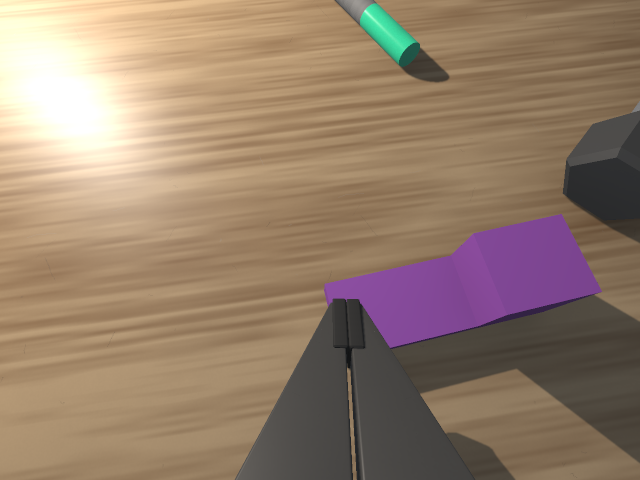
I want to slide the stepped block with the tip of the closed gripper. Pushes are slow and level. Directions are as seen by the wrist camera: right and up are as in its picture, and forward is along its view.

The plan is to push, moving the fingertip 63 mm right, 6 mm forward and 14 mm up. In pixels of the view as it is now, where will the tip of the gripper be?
[501, 270]

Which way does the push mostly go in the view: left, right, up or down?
right

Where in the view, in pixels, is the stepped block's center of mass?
[471, 287]

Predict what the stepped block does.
It slides along with almost no turn.

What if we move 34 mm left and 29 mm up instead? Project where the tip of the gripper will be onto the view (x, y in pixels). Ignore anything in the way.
[257, 234]

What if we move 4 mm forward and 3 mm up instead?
[344, 298]
